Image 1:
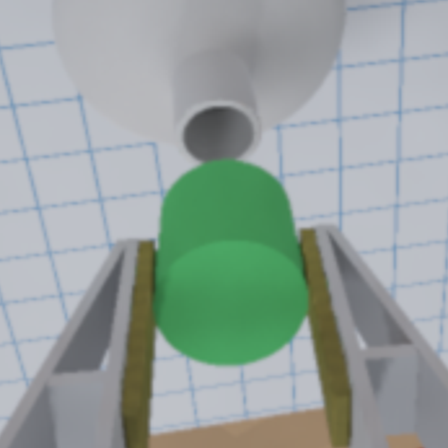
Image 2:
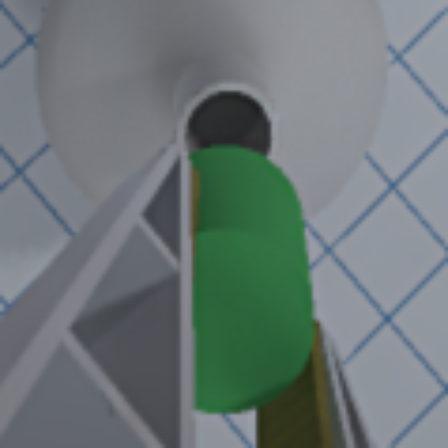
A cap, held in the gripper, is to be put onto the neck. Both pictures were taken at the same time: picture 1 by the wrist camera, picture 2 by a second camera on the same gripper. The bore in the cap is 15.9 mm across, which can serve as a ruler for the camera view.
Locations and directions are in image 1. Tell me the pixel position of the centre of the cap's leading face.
(226,215)
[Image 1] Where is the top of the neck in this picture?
(218,135)
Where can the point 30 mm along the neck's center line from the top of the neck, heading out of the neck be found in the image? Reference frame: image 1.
(237,266)
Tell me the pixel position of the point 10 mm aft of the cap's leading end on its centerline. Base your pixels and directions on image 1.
(228,260)
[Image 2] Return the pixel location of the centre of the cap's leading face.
(224,223)
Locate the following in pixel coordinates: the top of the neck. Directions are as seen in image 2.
(228,136)
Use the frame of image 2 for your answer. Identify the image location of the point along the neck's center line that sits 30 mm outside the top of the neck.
(246,222)
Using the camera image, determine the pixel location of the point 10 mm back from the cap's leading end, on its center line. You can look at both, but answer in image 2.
(224,273)
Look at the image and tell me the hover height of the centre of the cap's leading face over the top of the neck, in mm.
23
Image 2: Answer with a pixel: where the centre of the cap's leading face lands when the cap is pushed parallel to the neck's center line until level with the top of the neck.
(214,156)
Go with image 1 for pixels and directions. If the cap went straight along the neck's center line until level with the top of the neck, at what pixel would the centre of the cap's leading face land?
(213,120)
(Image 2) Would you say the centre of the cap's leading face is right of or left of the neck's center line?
Left
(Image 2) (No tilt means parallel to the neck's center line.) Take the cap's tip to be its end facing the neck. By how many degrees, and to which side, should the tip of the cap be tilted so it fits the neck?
5° to the left
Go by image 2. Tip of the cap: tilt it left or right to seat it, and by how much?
Left by 5°
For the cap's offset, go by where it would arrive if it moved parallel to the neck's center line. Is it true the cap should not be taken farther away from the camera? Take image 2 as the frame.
Yes
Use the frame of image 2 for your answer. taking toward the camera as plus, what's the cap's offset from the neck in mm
-2 mm
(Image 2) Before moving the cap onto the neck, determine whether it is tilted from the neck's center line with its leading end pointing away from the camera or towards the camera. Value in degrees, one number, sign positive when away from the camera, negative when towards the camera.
-6
